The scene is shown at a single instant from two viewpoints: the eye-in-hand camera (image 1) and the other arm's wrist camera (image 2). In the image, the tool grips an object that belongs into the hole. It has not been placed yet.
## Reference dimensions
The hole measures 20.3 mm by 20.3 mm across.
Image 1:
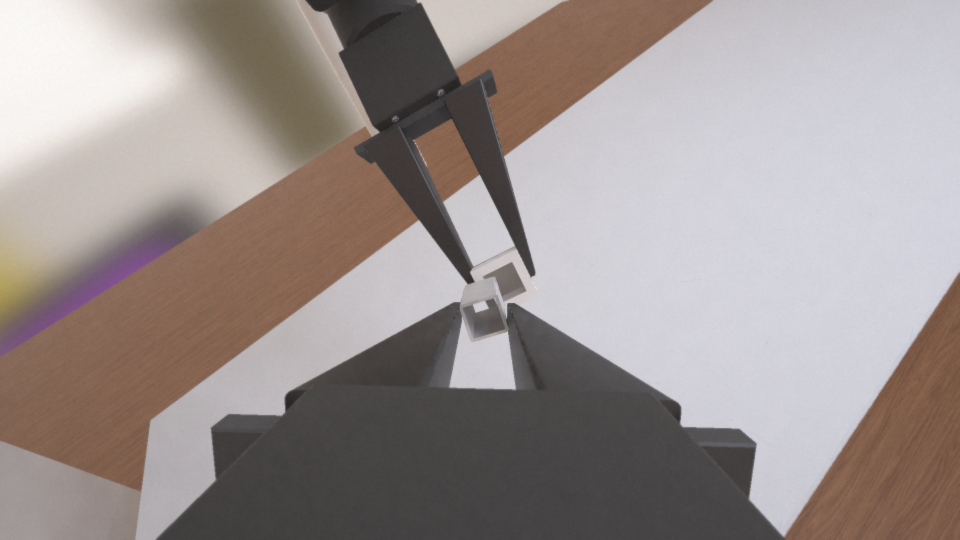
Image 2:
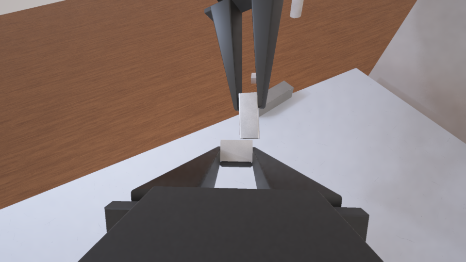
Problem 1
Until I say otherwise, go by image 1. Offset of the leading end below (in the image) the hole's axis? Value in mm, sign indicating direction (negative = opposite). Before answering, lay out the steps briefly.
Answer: Leading end at [484, 296], hole at [504, 283]
Gap along the axis ≈ 1.7 mm
Pushed straight in, it lands at [484, 295]
Its miss has a component of 12.1 px toward the bottom of the picture
Scale that way ≈ 1.59 px/mm
Offset = 12.1 / 1.59 = 7.6 mm
So: +7.6
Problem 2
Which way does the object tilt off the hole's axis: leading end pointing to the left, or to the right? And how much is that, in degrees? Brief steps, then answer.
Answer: Leading end at [484, 296]
30 mm back along its center line: [484, 309]
If it were straight, that would be at [480, 308]
The difference has a component of 3.2 px to the right
At about 1.86 px/mm, that's 3.2 / 1.86 = 1.7 mm
Its rear end leans asin(1.7 / 30) = 3° that way, so its leading end points to the left
So: left, 3 deg
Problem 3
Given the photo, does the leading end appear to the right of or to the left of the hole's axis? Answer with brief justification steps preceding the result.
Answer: Leading end at [484, 296], hole at [504, 283]
Gap along the axis ≈ 1.7 mm
Pushed straight in, it lands at [484, 295]
Its miss has a component of 20.0 px to the left
Scale that way ≈ 1.62 px/mm
Offset = 20.0 / 1.62 = 12.3 mm
So: left
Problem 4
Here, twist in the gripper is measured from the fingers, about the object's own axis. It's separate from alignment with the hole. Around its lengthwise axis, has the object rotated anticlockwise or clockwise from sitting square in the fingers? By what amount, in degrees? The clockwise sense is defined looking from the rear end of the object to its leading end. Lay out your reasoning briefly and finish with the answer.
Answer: Across its leading end, its midline runs from [468, 300] to [499, 291]
Square in the fingers, that would run from [468, 295] to [500, 296]
So it's rolled about 19° anticlockwise
So: anticlockwise, 19 deg
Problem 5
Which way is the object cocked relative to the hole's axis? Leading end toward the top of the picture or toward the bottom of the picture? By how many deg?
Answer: up, 1 deg
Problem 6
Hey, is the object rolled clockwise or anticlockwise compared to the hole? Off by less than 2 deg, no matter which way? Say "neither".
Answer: clockwise
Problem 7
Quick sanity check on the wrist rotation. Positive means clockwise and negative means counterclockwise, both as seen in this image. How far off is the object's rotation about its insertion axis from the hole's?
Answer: 9°
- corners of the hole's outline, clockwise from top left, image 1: [482, 276], [512, 261], [526, 291], [497, 305]
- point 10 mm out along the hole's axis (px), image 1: [504, 286]
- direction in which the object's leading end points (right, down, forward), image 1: [0.01, -0.16, 0.99]
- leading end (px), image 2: [250, 138]
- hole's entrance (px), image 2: [236, 139]
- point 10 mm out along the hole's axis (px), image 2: [236, 130]
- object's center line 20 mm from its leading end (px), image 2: [249, 120]
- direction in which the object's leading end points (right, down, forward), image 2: [0.02, 1.00, -0.09]
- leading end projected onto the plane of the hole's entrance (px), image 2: [250, 140]
